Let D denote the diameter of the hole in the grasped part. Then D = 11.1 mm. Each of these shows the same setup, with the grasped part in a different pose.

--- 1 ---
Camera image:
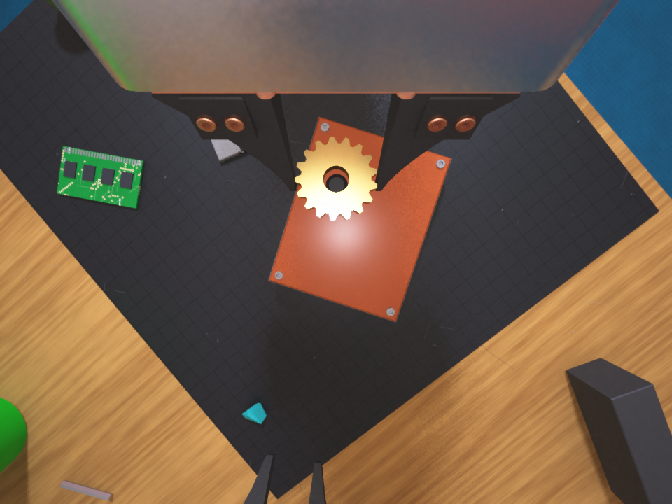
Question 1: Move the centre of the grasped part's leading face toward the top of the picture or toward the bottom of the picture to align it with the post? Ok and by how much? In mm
0.1 mm down
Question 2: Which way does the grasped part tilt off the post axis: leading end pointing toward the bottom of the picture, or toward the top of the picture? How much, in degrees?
0.1° down
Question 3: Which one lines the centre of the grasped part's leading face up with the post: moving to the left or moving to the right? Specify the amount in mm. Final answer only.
0.1 mm left

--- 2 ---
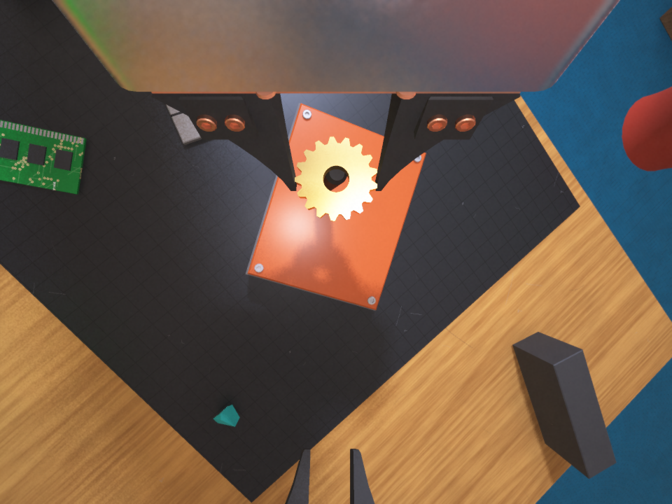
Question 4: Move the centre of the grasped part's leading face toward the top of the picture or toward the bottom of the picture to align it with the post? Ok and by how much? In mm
5.0 mm up
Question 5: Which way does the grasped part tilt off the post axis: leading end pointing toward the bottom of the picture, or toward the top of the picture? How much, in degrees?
0.9° down
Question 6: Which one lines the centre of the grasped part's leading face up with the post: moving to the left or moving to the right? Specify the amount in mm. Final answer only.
1.5 mm right

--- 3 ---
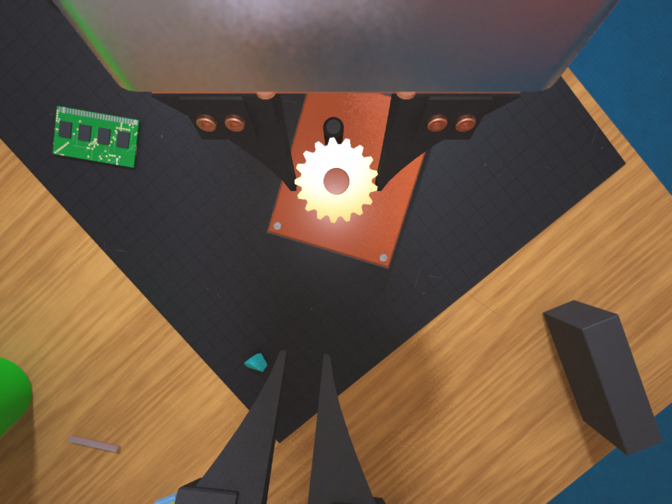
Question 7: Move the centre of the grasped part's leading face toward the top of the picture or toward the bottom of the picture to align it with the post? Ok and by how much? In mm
29.7 mm up
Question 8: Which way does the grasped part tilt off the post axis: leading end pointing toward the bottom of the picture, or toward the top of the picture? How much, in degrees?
6.4° up
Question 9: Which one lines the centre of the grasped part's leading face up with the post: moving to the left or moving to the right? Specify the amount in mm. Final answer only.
1.2 mm left

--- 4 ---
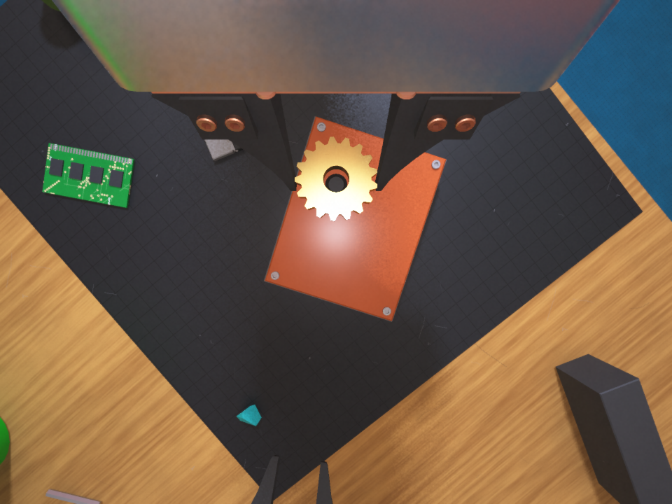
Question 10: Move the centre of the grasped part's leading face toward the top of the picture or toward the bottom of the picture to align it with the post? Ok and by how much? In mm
0.0 mm
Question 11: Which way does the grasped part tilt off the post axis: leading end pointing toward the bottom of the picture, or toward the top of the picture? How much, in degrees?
0.0°
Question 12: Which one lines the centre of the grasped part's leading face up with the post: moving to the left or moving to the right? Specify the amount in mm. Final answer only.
0.0 mm

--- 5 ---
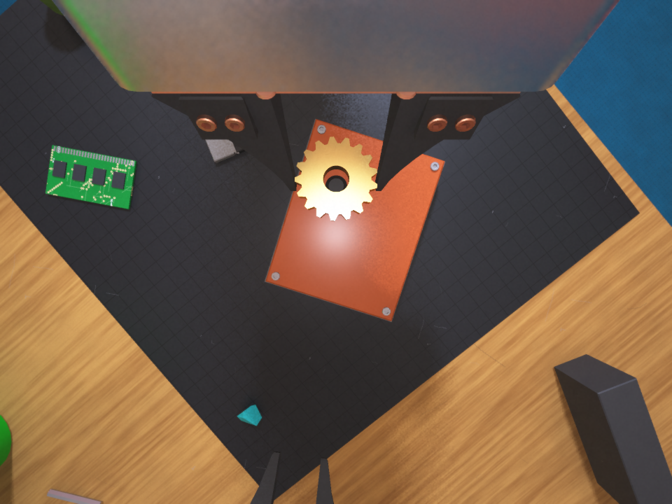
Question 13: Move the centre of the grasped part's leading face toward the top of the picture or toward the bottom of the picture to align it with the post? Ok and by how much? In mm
0.2 mm down
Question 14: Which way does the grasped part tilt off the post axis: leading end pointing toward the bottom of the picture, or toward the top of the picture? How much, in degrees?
0.0°
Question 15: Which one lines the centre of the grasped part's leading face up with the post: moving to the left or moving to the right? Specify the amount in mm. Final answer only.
0.0 mm

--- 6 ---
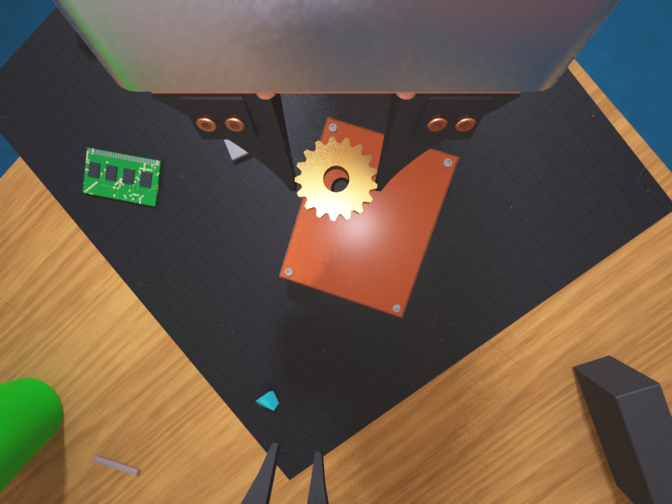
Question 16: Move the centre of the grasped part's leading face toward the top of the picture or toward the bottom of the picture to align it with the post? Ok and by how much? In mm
1.5 mm down
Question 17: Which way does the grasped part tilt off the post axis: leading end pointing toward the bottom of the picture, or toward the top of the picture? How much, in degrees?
2.3° down
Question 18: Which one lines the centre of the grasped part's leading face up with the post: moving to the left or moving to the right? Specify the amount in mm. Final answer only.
1.4 mm right

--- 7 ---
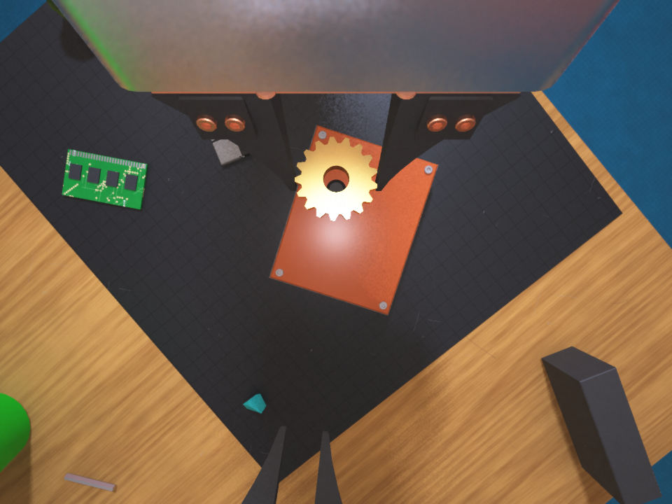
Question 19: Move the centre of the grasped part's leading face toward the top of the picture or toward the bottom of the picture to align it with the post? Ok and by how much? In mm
0.1 mm down
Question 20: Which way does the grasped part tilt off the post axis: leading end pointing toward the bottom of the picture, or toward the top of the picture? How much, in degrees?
0.0°
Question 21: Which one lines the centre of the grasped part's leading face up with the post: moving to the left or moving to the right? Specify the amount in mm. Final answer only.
0.0 mm
